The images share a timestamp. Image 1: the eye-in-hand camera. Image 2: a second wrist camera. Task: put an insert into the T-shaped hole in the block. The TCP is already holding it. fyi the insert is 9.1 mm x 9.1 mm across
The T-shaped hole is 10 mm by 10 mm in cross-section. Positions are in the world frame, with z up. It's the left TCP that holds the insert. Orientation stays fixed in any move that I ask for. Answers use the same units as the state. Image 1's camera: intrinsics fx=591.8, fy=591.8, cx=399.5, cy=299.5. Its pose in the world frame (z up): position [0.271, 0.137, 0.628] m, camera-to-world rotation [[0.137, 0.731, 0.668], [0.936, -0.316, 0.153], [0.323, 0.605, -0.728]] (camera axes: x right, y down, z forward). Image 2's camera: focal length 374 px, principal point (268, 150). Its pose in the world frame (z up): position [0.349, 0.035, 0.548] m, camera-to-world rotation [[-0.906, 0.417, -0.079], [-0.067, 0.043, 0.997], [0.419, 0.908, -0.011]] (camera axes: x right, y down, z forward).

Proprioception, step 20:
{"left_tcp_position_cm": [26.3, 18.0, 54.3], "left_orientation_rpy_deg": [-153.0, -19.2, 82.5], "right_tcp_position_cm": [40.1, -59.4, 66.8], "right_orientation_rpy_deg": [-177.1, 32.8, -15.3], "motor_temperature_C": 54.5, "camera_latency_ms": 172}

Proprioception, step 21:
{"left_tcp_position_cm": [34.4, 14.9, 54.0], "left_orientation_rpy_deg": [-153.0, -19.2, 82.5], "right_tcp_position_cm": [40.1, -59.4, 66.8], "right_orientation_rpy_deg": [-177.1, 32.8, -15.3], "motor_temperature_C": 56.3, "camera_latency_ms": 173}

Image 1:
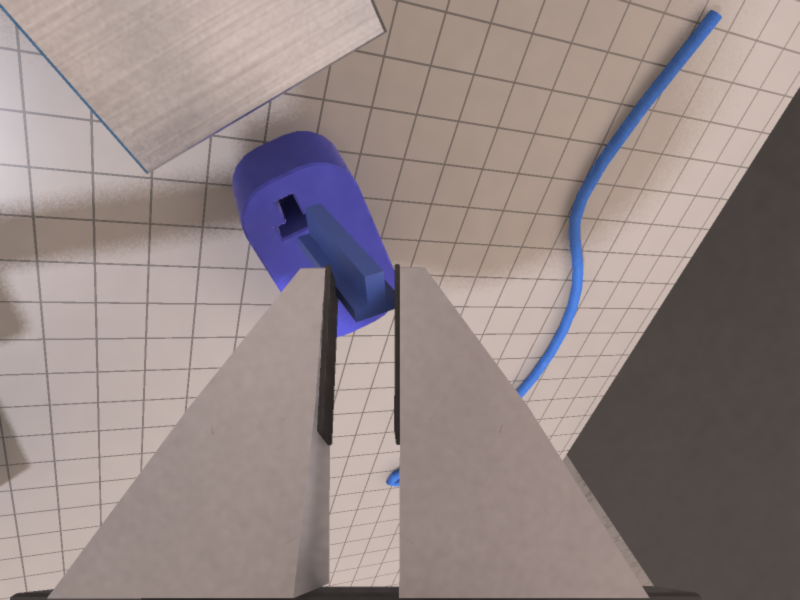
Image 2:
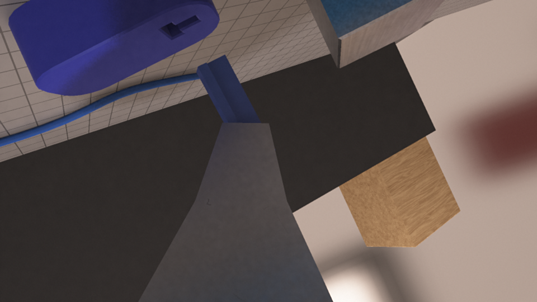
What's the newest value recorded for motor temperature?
56.3 C

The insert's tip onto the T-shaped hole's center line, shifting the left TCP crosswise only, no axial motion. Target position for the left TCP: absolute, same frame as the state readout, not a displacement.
[34.7, 14.5, 54.0]
